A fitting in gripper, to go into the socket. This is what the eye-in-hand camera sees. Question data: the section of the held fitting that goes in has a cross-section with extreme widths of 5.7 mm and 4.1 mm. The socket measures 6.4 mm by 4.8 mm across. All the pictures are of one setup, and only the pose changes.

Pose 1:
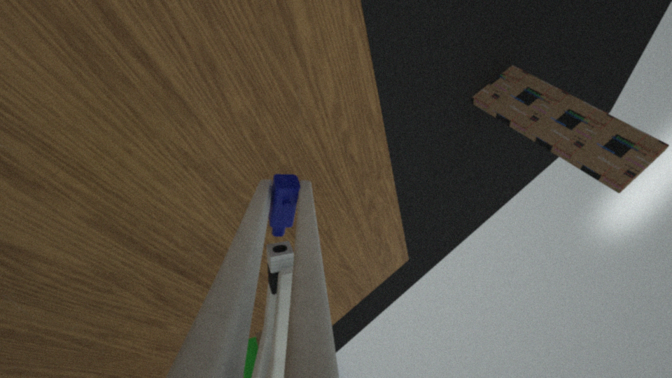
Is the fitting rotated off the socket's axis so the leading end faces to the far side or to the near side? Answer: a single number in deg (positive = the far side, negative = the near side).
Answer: 7.6
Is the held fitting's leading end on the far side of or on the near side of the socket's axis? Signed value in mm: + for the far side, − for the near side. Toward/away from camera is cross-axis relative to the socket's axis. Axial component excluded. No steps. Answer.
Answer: 3.4
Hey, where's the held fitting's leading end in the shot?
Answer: (278, 233)
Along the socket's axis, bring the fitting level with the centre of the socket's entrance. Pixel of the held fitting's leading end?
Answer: (278, 243)
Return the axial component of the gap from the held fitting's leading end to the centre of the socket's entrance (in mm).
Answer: 5.8 mm

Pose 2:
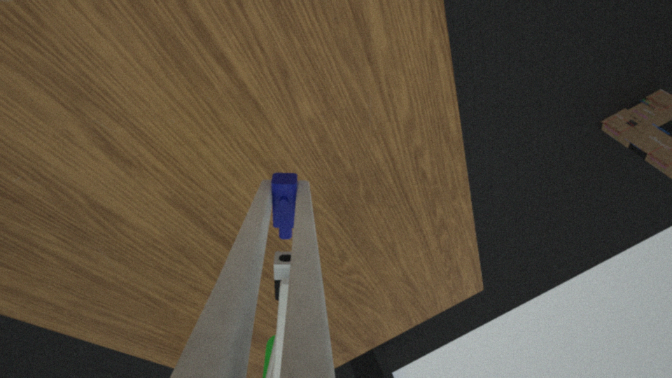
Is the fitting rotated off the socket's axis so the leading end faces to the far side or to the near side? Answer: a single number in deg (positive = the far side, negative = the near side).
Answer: 0.0
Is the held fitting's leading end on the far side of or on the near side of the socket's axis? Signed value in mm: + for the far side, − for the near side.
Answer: 0.0
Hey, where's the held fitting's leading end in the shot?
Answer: (285, 236)
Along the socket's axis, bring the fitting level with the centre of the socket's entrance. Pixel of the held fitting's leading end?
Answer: (286, 257)
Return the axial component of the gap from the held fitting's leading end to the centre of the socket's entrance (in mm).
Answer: 12.2 mm
